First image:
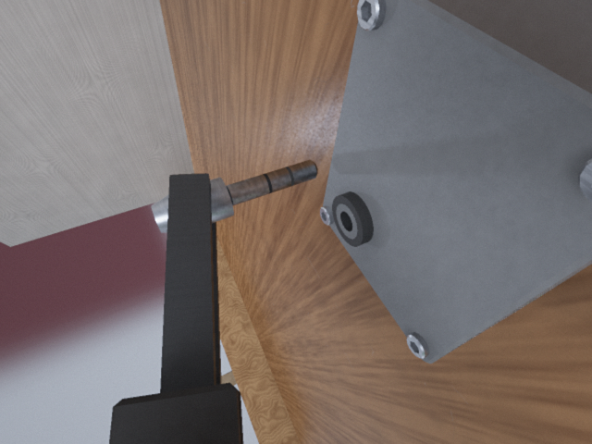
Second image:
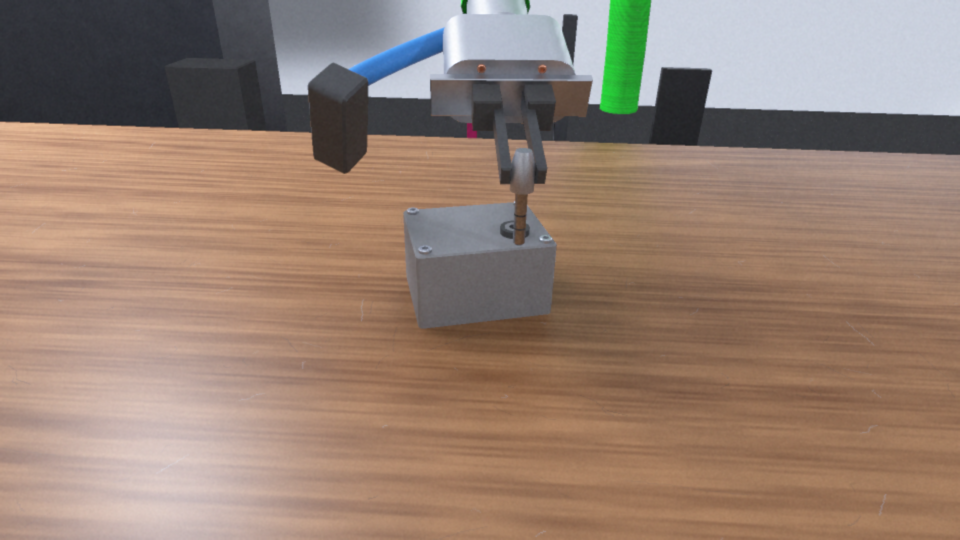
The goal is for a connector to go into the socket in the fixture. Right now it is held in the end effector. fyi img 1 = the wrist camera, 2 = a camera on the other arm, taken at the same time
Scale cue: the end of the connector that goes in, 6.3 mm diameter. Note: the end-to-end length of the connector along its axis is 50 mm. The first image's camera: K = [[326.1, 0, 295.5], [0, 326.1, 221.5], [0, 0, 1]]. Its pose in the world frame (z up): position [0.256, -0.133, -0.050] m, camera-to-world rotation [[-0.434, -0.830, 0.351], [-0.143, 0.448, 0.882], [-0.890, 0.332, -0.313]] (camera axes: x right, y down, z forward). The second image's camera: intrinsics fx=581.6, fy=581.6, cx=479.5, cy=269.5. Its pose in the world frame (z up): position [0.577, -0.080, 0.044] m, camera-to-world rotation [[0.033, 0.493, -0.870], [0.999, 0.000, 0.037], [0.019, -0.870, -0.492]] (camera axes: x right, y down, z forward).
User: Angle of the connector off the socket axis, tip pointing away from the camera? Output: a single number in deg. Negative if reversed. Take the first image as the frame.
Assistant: 0.0
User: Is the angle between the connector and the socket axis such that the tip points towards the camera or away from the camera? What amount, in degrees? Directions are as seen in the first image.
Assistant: 0.0°
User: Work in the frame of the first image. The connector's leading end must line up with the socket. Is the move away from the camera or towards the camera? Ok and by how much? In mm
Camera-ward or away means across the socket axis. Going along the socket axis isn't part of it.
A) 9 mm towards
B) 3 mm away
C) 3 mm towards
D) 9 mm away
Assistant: A
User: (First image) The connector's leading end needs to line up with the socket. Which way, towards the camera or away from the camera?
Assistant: Towards
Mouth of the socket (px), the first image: [346, 221]
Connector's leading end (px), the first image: [314, 168]
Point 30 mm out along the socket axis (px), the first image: [254, 257]
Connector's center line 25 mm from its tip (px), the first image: [242, 191]
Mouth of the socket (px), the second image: [514, 226]
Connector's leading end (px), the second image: [518, 243]
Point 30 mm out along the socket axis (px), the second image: [517, 175]
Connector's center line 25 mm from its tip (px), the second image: [521, 199]
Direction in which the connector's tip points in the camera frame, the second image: [-0.02, 0.87, 0.49]
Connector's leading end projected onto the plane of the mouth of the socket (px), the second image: [518, 243]
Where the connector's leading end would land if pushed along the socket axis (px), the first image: [314, 168]
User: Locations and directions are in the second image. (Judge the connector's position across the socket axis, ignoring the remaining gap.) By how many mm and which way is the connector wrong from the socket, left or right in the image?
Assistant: 2 mm right
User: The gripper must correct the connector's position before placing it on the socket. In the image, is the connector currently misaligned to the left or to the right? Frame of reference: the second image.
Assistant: To the right
